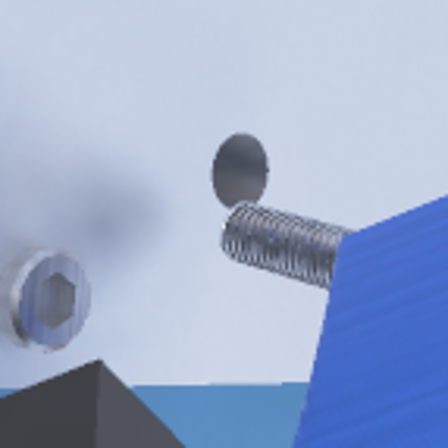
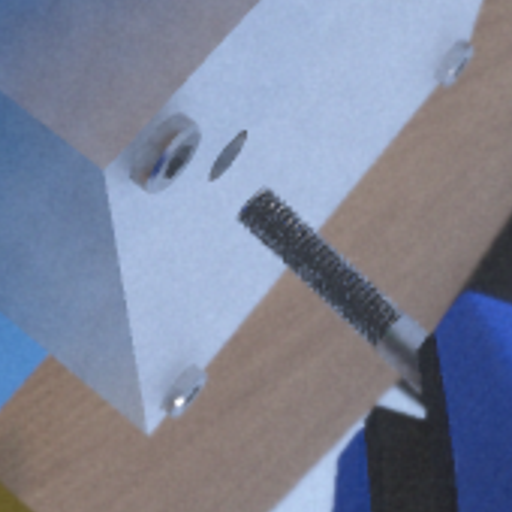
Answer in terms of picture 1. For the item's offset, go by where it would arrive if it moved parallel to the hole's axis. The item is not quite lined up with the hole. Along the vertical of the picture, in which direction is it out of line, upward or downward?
Downward
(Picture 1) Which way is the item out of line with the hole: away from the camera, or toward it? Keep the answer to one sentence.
It is out of line toward the camera.
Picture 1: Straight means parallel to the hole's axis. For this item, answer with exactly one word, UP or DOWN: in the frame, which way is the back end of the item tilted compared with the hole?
DOWN
